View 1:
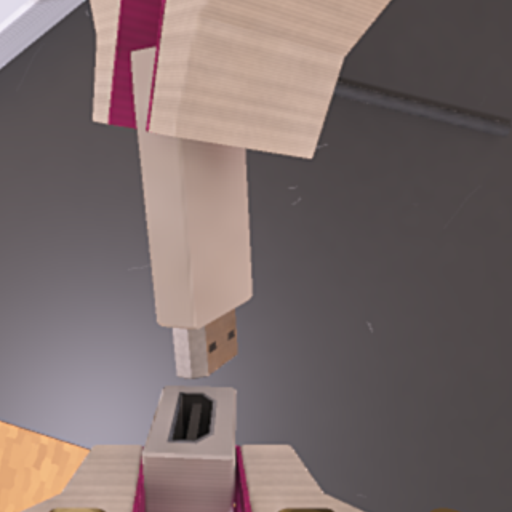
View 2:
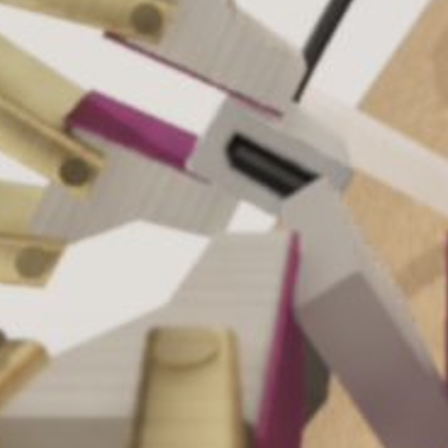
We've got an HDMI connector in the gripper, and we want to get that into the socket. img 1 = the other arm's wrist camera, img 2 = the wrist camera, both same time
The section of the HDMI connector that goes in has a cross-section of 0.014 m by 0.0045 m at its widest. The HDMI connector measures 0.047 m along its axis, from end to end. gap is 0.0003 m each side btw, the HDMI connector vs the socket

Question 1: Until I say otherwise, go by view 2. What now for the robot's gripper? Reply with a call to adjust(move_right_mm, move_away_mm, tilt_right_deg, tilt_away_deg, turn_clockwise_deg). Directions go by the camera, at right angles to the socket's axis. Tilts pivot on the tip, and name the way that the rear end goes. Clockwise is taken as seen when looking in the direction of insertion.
adjust(-9.0, -7.9, -2, 4, -27)
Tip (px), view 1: (211,363)
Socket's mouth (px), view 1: (194,416)
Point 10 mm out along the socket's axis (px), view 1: (194,352)
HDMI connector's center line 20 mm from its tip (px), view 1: (203,243)
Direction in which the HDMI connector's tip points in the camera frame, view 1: [0.08, 0.95, 0.29]
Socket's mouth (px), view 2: (270,170)
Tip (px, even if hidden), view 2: (335,229)
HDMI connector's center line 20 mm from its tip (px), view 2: (350,275)
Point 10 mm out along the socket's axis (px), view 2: (268,190)
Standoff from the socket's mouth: 4 mm
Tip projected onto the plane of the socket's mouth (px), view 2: (334,220)
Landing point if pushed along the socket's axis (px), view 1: (211,383)
